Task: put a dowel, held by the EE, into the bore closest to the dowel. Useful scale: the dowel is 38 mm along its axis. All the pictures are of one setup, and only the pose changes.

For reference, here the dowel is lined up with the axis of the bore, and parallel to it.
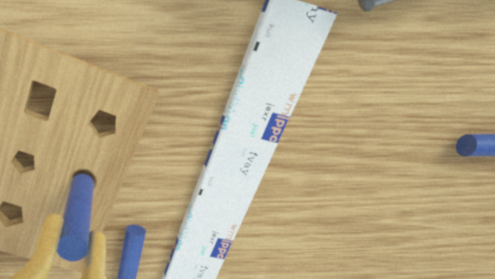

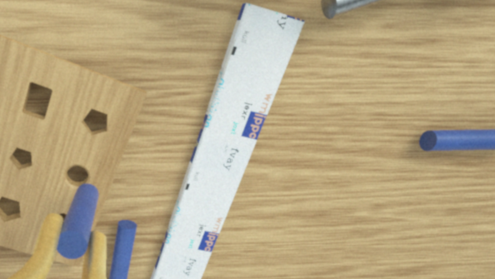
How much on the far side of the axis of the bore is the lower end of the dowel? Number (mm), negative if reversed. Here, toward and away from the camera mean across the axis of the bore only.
+1
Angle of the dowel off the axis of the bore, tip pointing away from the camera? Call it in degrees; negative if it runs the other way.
+3
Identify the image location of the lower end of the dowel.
(87, 194)
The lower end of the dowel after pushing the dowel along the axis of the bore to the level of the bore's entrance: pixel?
(88, 181)
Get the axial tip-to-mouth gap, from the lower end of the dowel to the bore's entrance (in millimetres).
12 mm
